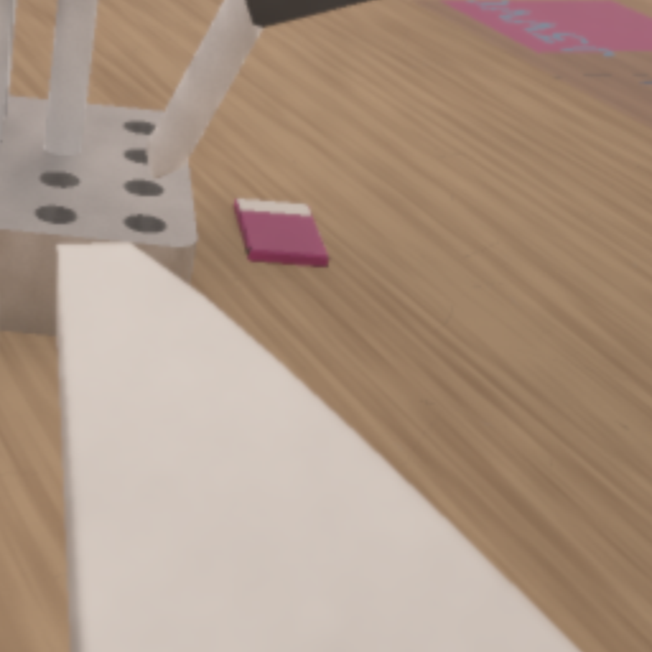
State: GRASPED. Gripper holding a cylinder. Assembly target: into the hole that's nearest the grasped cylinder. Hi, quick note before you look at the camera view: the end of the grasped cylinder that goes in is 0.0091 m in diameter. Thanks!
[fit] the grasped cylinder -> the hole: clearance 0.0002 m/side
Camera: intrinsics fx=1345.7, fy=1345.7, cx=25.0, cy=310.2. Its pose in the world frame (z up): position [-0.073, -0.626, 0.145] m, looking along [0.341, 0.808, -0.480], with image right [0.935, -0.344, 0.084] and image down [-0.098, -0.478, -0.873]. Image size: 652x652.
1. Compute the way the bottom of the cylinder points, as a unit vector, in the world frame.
[-0.19, 0.30, -0.93]
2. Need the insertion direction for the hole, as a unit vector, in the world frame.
[0.00, 0.00, -1.00]
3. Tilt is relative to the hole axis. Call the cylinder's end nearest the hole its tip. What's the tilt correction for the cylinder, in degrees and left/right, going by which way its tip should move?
18° right
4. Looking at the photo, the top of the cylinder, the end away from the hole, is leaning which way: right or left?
right
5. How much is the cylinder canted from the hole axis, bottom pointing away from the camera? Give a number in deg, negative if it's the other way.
11
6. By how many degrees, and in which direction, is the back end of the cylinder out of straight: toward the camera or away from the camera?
11°, toward the camera
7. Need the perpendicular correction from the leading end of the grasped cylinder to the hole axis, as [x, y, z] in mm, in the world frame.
[0.1, 1.5, 0.0]
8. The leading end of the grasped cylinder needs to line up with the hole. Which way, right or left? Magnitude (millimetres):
0.6 mm left
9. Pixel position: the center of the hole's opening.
(145, 223)
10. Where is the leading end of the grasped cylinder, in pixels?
(155, 174)
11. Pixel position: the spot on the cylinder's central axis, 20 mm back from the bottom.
(196, 99)
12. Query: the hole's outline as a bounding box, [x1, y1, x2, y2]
[123, 214, 166, 233]
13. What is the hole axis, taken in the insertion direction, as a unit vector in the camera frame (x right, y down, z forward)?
[-0.08, 0.87, 0.48]
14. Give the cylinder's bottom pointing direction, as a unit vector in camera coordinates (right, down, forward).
[-0.36, 0.69, 0.63]
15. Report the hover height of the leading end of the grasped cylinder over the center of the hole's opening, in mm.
12.3
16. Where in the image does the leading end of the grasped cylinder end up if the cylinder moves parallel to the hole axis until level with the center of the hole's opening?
(147, 226)
